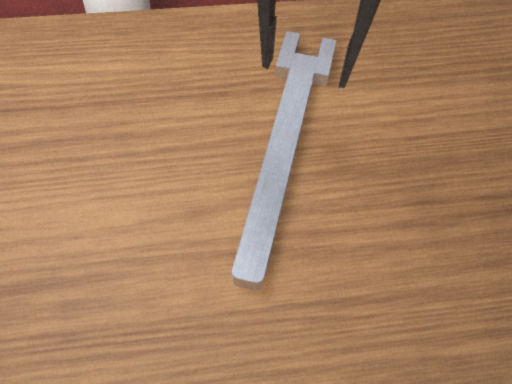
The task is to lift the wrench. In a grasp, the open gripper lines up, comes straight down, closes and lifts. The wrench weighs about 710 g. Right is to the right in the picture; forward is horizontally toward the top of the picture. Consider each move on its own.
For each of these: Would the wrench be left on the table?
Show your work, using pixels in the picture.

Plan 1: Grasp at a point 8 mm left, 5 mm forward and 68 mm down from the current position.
Open fingertips: (255, 121) and (316, 137)
Their height above the table: 7 mm
Way in: clear.
The fingers overlap it by 6 mm from their tips.
Width at the pads: 23 mm
Once gripped, the pads press on it about 5° from head-on.
Weight: about 710 g
Center of mass: (286, 130), 1 mm horizontally from the middle of where it's gripped
The pads can hold that.
Answer: No

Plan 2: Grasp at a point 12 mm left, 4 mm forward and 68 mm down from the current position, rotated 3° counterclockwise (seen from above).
Open fingertips: (251, 123) and (312, 137)
Their height above the table: 7 mm
Way in: clear.
The fingers overlap it by 6 mm from their tips.
Width at the pads: 22 mm
Once gripped, the pads press on it head-on.
Weight: about 710 g
Center of mass: (286, 130), 1 mm horizontally from the middle of where it's gripped
The pads can hold that.
Answer: No

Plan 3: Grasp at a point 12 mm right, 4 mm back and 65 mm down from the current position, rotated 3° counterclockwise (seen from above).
Open fingertips: (279, 128) and (342, 143)
Their height above the table: 10 mm
Way in: a finger hits the wrench at (277, 131).
Answer: Yes

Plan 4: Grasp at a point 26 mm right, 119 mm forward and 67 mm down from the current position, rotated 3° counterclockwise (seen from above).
Open fingertips: (290, 36) and (343, 48)
Their height above the table: 8 mm
Way in: a finger hits the wrench at (287, 36).
Answer: Yes

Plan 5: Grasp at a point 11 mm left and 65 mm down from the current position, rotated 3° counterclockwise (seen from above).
Open fingertips: (252, 123) and (314, 138)
Their height above the table: 10 mm
Way in: clear.
The fingers overlap it by 3 mm from their tips.
Width at the pads: 22 mm
Once gripped, the pads press on it head-on.
Weight: about 710 g
Center of mass: (286, 130), 4 mm horizontally from the middle of where it's gripped
The pads can hold that.
Answer: No

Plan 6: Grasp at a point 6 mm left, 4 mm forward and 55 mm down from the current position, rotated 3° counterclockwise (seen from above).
Open fingertips: (259, 111) and (322, 126)
Their height above the table: 20 mm
Way in: clear.
Between the pads: nothing. They close 7 mm short of it.
Answer: Yes
